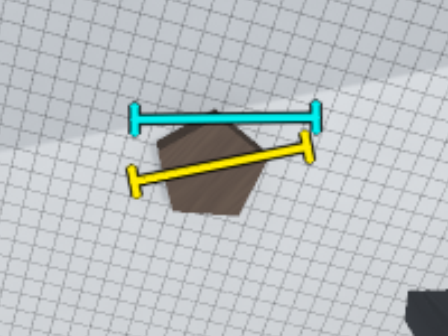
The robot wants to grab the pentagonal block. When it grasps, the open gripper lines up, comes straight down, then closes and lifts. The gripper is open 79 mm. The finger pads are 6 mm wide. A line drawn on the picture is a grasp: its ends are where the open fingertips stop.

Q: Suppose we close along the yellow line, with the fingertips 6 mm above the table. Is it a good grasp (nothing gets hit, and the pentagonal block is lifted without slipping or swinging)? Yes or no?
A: Yes
